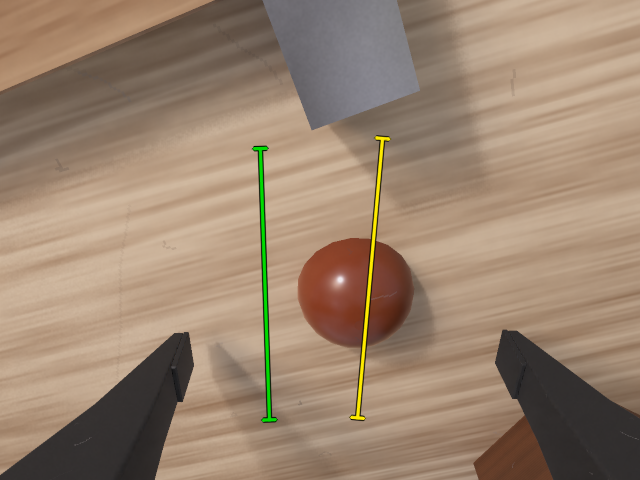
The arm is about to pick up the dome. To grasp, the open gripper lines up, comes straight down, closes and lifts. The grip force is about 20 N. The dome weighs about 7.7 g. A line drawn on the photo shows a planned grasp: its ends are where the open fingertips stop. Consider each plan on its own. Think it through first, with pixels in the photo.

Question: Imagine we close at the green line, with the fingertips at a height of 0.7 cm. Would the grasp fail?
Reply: Open fingertips: [269, 419] and [260, 148]
Way in: clear.
Between the pads: nothing. They close 0.4 cm to the side of it.
Answer: Yes.

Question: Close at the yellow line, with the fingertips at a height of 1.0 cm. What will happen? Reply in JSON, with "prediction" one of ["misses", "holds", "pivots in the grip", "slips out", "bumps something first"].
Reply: Open fingertips: [357, 417] and [382, 138]
Way in: a finger hits the hammer at [362, 111].
Answer: {"prediction": "bumps something first"}
